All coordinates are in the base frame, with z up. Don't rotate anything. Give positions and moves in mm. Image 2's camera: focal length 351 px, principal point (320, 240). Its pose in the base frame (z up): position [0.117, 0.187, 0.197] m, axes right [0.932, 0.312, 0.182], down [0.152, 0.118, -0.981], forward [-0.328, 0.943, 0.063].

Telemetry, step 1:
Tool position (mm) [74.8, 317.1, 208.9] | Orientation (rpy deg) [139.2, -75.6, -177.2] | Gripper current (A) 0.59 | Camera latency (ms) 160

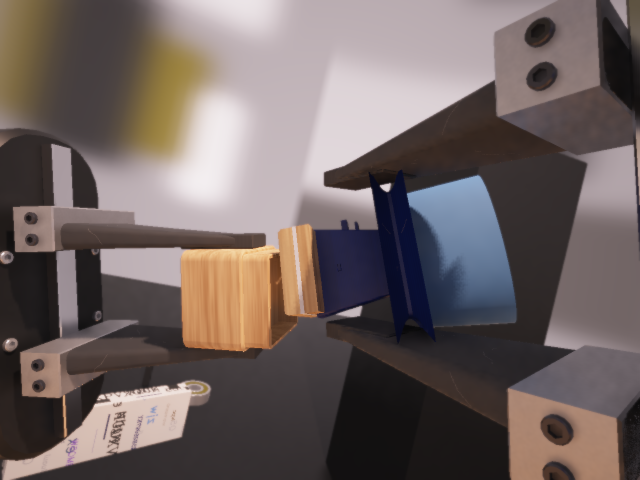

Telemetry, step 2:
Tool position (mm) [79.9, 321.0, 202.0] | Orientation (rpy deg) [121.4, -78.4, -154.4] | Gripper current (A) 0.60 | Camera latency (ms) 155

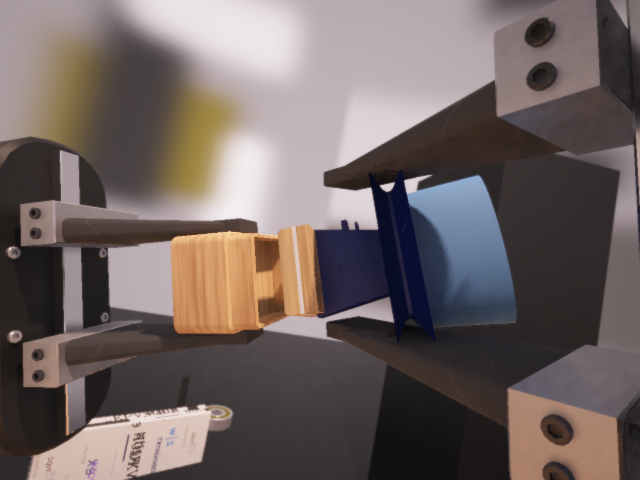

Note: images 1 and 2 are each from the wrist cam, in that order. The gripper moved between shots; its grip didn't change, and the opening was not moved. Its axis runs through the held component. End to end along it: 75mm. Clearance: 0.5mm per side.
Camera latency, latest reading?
155 ms
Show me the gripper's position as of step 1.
[74.8, 317.1, 208.9]
